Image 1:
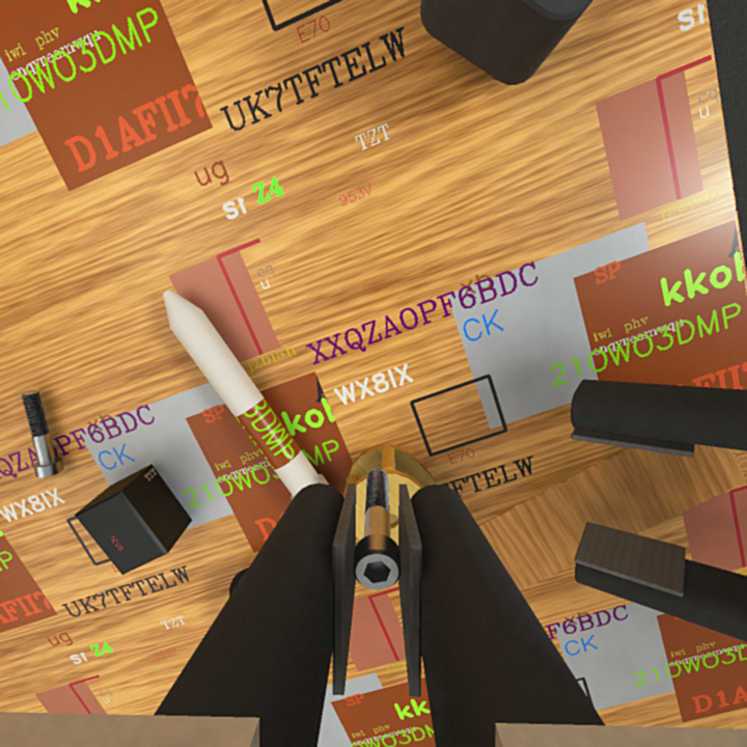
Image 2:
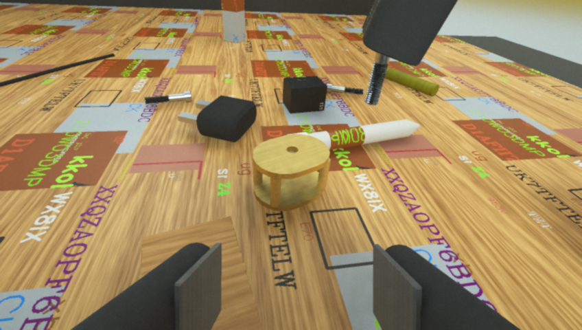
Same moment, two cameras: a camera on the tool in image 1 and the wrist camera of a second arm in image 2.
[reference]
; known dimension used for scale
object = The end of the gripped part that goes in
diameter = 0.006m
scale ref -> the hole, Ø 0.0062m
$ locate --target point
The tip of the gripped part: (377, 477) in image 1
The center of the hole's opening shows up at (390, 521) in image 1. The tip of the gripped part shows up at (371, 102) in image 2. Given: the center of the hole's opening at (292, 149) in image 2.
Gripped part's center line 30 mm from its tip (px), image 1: (377, 553)
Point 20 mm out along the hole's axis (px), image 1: (392, 560)
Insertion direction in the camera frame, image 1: [0.02, -0.25, 0.97]
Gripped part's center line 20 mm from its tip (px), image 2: (382, 56)
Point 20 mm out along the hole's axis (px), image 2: (294, 114)
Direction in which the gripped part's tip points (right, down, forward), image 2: [-0.06, 0.79, 0.61]
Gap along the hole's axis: 28.4 mm
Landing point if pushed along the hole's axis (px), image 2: (358, 154)
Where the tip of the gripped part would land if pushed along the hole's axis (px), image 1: (377, 435)

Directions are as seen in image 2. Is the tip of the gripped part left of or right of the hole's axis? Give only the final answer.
Right
